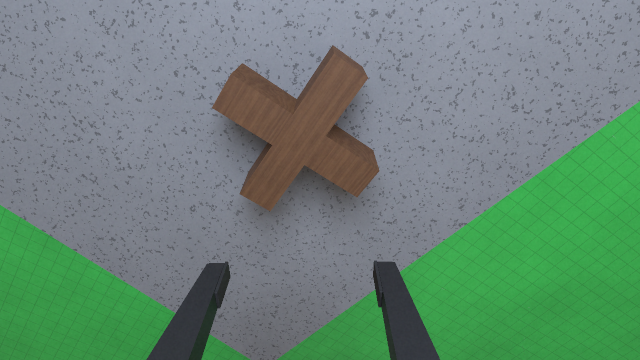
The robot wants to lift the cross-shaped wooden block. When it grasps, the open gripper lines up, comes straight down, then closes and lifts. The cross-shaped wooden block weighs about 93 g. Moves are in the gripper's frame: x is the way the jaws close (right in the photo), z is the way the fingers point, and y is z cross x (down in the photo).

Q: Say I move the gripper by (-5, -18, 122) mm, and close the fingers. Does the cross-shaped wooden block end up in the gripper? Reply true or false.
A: false

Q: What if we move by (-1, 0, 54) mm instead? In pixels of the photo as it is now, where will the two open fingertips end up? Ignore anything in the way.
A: (250, 199) and (358, 198)

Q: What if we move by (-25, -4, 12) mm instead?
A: (175, 242) and (310, 241)
